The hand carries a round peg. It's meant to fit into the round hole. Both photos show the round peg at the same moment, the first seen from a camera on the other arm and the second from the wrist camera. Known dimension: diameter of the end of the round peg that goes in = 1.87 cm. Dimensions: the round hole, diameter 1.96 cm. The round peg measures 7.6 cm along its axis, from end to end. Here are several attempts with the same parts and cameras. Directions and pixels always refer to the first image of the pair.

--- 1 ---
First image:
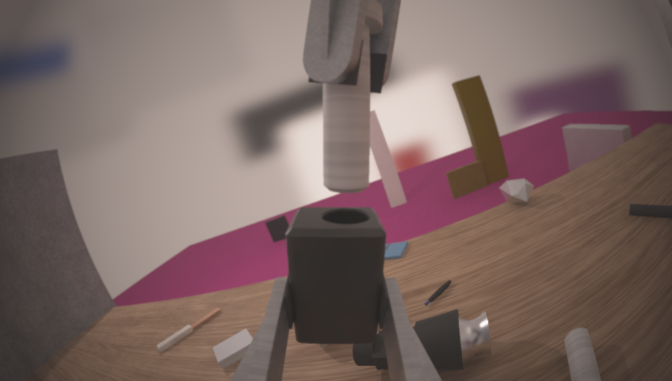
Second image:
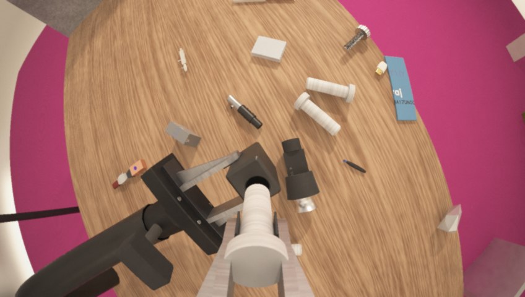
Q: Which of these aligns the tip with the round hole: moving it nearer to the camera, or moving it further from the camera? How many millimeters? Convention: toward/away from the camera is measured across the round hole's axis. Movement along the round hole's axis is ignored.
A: 0.0 mm

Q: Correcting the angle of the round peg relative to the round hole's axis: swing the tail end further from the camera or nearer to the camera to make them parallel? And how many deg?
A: 0°
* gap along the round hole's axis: 11.3 mm

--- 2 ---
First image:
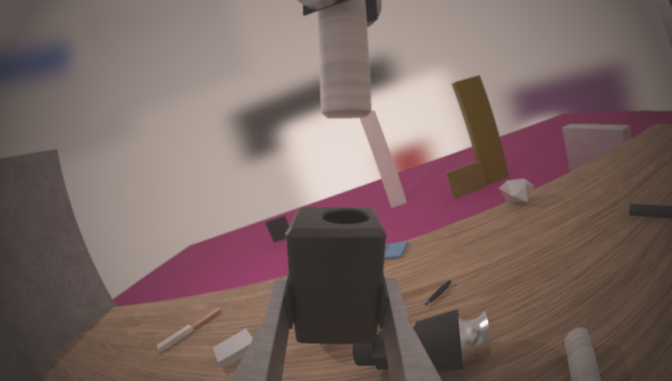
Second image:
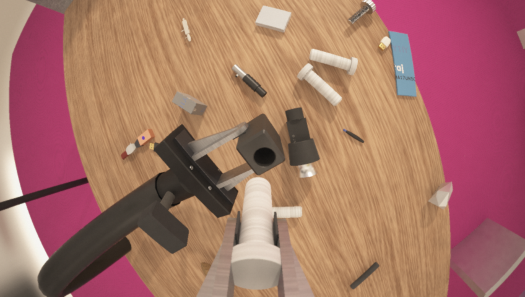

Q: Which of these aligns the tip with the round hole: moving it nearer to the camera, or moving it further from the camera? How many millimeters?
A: 6.4 mm further

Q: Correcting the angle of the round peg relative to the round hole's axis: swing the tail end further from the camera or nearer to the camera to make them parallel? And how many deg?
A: 1° nearer
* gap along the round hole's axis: 39.9 mm

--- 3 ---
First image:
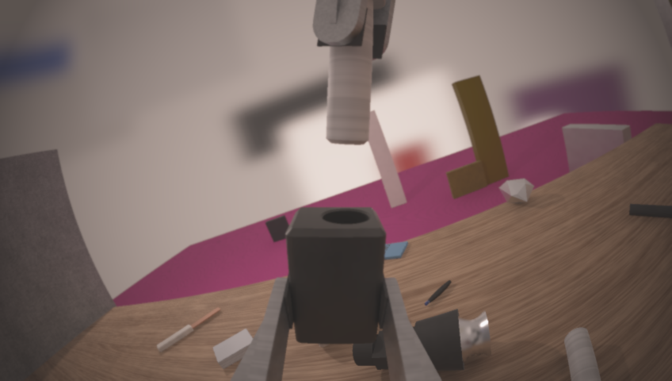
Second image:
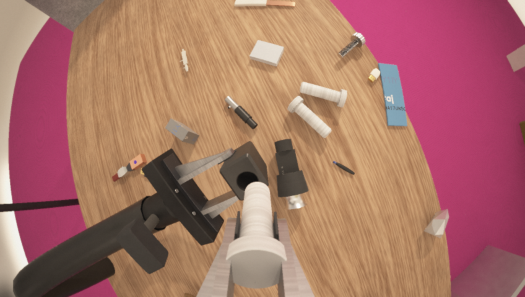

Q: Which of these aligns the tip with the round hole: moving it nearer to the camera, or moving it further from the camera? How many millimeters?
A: 10.4 mm nearer

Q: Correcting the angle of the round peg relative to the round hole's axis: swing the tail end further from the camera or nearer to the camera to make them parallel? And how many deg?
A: 1° further
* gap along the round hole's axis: 29.4 mm

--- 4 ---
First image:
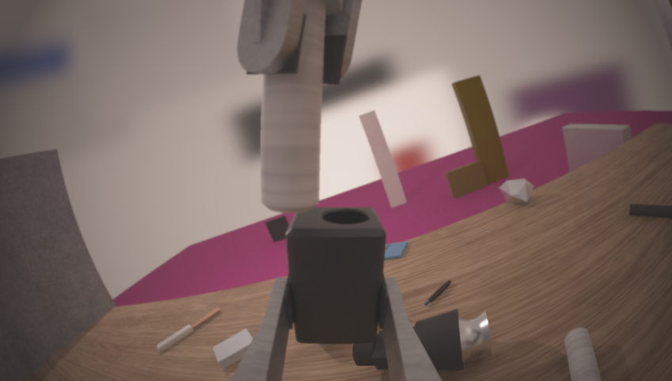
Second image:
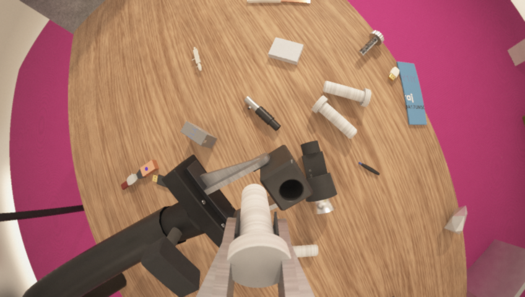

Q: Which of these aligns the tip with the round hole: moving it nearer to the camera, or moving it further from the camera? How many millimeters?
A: 22.8 mm further

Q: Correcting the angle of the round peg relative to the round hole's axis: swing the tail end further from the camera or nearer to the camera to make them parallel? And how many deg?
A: 2° nearer
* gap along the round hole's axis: 10.7 mm

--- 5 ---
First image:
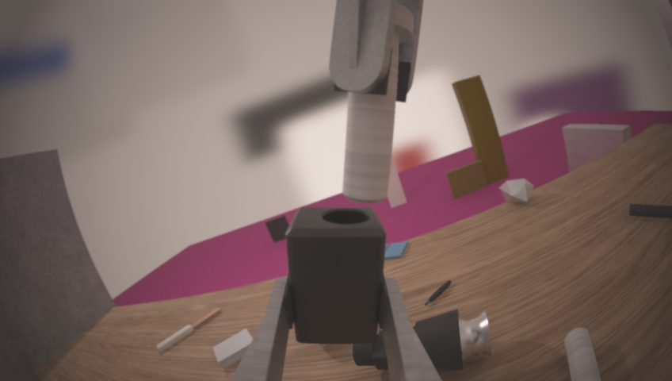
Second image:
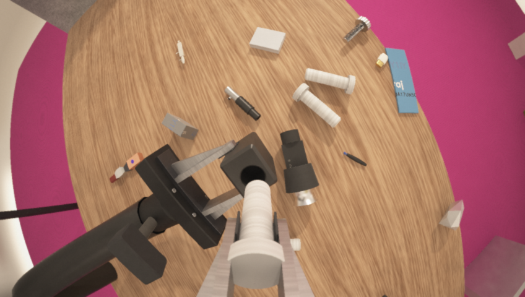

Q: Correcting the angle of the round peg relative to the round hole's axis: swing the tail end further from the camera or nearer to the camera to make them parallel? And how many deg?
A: 2° further
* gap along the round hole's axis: 7.7 mm
